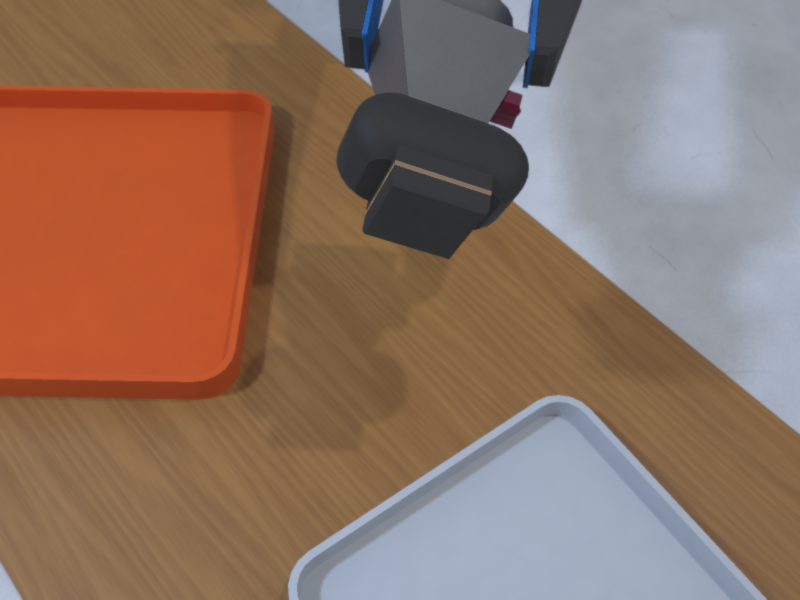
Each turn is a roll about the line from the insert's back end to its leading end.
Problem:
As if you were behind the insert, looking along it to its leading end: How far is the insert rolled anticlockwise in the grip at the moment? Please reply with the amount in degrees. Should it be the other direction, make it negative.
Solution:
19
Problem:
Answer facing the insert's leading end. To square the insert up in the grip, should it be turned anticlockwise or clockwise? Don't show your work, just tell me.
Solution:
Anticlockwise
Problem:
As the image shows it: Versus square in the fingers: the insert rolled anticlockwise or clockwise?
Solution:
Clockwise
